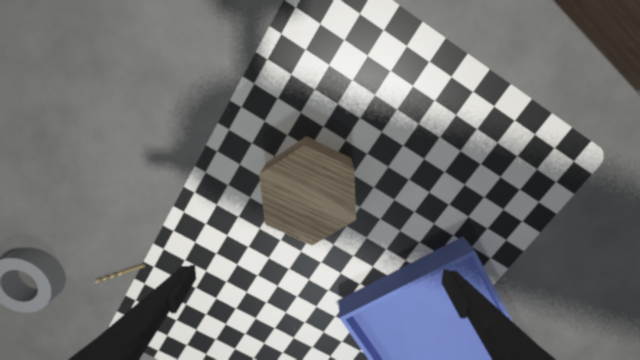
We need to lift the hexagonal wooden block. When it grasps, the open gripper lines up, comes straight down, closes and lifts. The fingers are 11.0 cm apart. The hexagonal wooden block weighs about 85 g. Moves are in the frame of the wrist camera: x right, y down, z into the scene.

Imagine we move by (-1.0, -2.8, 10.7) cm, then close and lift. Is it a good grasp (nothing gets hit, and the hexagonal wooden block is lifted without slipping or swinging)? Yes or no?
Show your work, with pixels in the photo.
Open fingertips: (231, 197) and (380, 200)
Their height above the table: 3.9 cm
Way in: clear.
Between the pads: nothing. They close 0.6 cm short of it.
Answer: No

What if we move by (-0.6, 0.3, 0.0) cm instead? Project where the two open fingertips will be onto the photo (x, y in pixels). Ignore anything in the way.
(183, 277) and (429, 282)

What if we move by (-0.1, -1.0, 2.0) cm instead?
(207, 241) and (427, 245)

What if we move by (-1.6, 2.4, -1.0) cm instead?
(149, 334) and (411, 338)

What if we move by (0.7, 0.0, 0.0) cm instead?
(211, 271) and (456, 276)

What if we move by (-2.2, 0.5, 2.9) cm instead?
(174, 267) and (382, 271)

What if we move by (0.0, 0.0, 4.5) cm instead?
(222, 252) and (415, 255)

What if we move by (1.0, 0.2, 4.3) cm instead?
(239, 257) and (434, 260)

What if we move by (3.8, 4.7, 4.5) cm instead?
(289, 335) and (482, 338)
